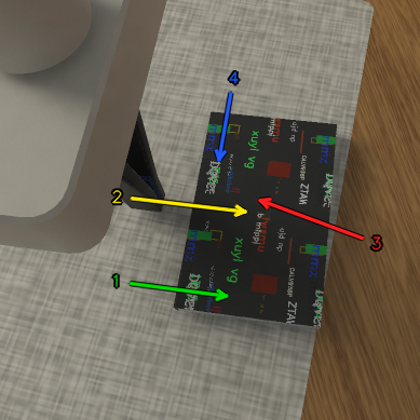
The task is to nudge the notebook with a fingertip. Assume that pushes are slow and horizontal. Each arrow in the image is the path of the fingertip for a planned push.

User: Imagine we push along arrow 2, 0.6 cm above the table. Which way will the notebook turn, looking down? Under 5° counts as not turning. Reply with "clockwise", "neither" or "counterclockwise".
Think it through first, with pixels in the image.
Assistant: The push goes from (132, 198) to (244, 211).
In the image, it goes mostly right.
The center of mass is at (260, 212).
The push's line passes through the center of mass.
Pushing right, through the center of mass, slides it with almost no turn.
Answer: neither
